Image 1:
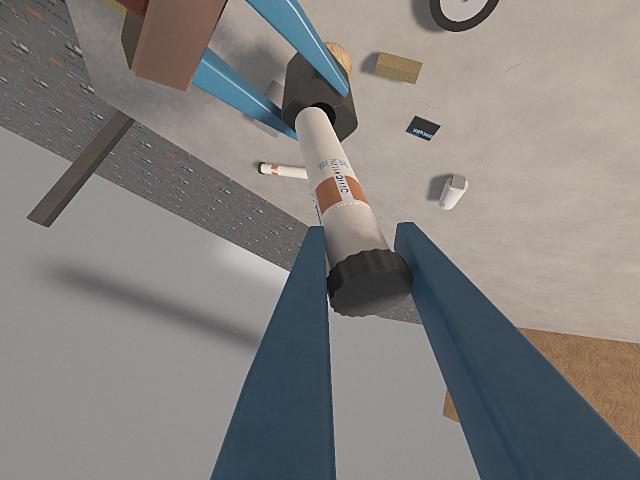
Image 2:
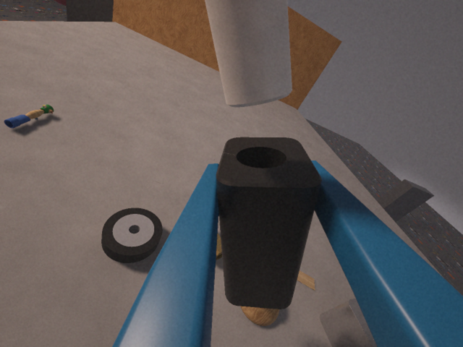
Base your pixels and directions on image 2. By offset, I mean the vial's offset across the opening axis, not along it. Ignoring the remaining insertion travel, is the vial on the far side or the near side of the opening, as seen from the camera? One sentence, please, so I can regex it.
It is on the near side.
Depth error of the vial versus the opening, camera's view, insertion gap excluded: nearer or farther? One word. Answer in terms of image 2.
nearer
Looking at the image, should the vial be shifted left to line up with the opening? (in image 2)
No
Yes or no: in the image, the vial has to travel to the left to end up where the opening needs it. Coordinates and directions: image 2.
No
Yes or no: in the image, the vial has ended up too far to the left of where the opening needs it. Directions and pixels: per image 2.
Yes
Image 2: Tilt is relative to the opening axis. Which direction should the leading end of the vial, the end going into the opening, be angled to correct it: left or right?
left
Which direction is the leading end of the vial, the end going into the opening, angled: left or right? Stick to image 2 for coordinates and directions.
right
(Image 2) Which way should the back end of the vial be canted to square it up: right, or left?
It should be canted right.
